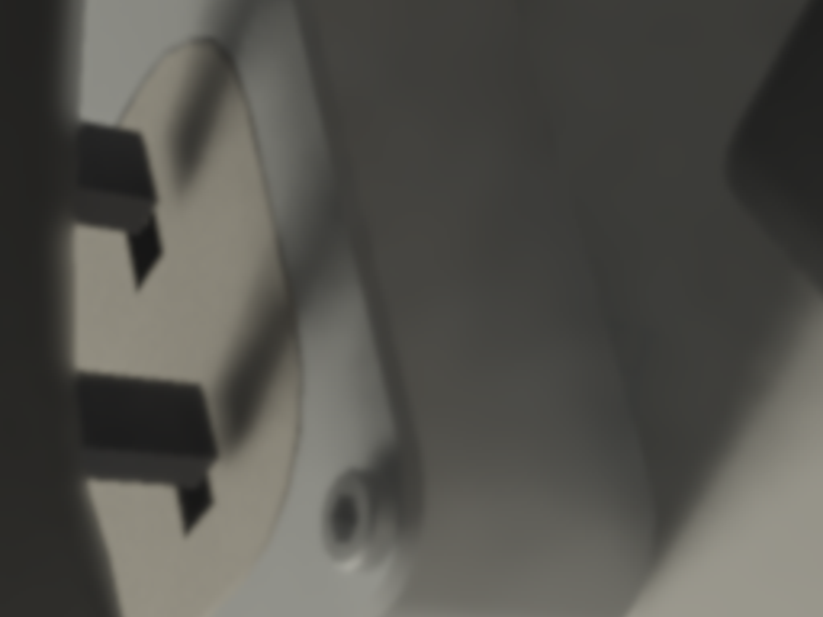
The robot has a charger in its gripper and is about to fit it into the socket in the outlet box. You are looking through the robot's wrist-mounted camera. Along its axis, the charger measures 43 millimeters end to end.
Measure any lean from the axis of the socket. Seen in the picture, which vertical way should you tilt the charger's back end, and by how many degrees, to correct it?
Up, 3°
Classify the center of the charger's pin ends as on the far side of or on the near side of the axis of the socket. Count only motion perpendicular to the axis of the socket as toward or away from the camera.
Near side
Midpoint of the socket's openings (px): [166, 352]
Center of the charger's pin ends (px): [174, 307]
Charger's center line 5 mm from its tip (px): [111, 299]
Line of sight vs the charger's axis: 65°
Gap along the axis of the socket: 1.6 mm
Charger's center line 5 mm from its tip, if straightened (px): [112, 295]
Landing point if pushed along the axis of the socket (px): [194, 311]
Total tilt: 3°
